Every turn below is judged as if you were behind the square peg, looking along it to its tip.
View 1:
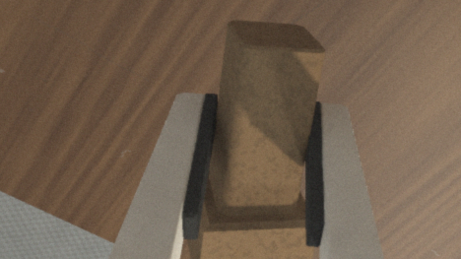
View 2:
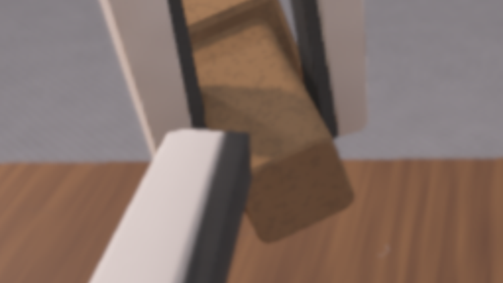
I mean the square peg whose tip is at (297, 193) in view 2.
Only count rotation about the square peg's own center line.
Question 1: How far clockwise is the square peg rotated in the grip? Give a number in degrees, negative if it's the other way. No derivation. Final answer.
15
